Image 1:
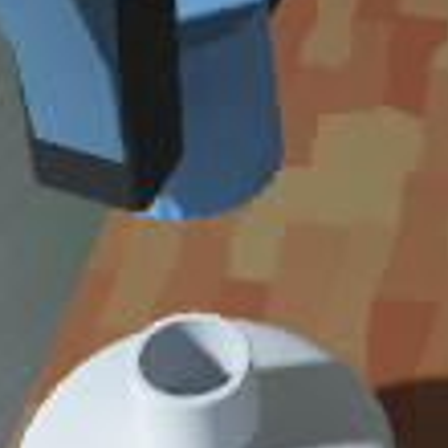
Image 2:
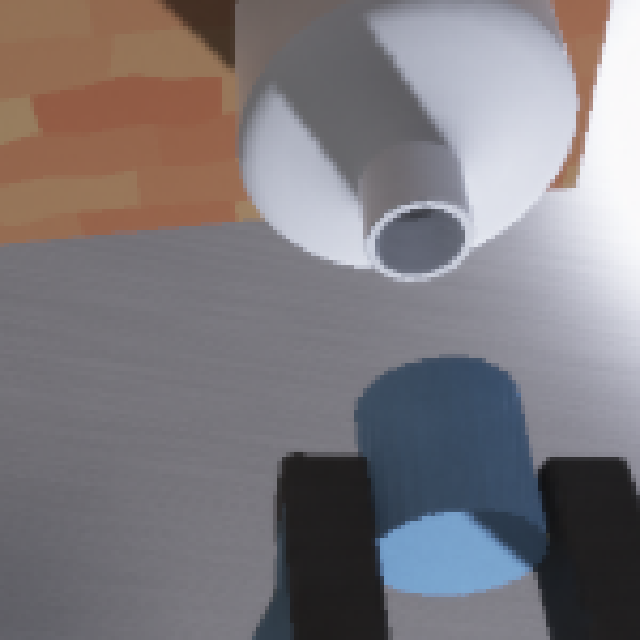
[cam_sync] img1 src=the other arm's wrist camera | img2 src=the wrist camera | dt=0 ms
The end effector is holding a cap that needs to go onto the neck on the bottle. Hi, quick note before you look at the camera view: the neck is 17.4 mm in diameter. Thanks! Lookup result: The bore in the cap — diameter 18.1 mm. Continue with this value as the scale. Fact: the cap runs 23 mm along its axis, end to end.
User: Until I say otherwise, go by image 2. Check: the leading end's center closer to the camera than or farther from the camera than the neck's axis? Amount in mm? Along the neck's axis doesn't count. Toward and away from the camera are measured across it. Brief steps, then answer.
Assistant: Image 2: leading end at (436, 407), neck at (419, 242)
Image 1: leading end at (191, 156), neck at (190, 357)
Let g be the gap along the axis, d the offset away from image 2's camera, and s the offset to the right in image 2
s ≈ -1.3 mm
In image 2 it looks 22.3 mm out along the axis: 0.69 g + 0.72 d = 22.3
In image 1 it looks 3.7 mm across the axis (right is positive): -0.97 d - 0.23 s = 3.7
Solving: g = 36.0 mm, d = -3.5 mm
Final answer: closer, 3.5 mm

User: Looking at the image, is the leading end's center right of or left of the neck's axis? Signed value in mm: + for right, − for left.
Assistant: -1.3
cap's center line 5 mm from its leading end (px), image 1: (185, 123)
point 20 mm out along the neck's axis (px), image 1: (174, 255)
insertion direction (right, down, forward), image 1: [0.00, 0.64, 0.77]
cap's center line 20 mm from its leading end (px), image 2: (453, 533)
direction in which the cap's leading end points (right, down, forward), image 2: [0.00, -0.85, 0.53]
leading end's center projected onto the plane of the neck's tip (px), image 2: (408, 228)
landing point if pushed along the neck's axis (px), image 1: (216, 350)
